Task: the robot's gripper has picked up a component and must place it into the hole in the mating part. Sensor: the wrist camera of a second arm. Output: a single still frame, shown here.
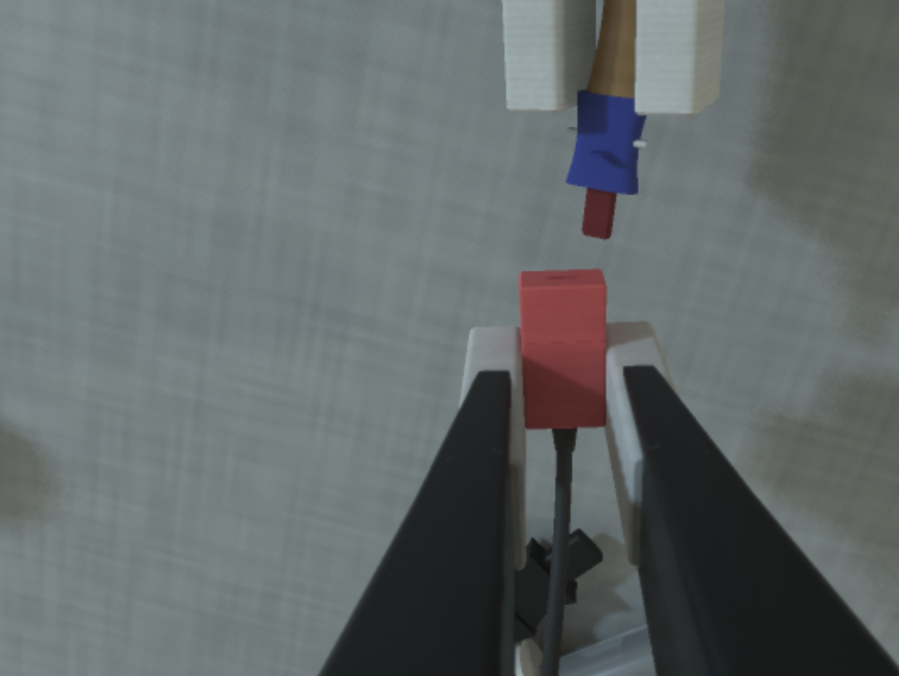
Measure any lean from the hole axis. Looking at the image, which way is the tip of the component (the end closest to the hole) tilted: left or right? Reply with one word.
left

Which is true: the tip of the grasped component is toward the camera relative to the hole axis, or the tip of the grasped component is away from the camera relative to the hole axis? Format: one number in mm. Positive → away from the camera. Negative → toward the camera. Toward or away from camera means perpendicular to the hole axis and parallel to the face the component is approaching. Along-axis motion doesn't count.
7.5

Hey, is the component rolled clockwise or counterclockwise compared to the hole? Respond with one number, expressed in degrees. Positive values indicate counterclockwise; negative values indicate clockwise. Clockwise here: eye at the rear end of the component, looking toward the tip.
-23.4
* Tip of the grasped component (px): [595, 237]
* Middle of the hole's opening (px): [561, 277]
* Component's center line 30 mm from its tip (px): [622, 32]
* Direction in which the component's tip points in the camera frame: [-0.10, 0.91, 0.40]
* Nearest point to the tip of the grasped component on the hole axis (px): [561, 252]
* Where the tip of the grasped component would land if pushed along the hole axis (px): [595, 261]
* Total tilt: 7.5°
